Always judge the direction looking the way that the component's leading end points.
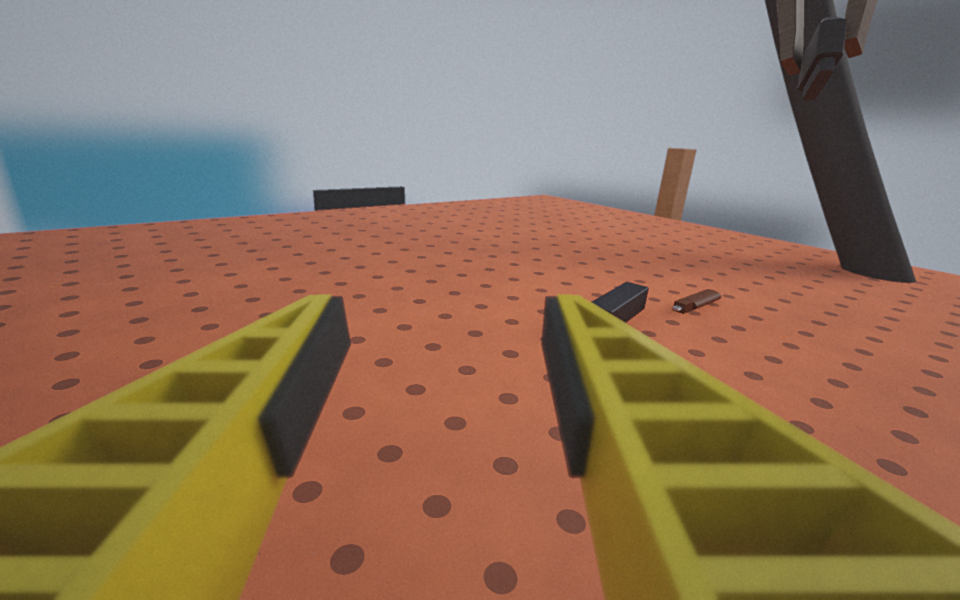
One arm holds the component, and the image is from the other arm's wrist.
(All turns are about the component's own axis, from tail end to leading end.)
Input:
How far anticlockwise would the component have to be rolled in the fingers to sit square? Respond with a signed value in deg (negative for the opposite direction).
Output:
-28
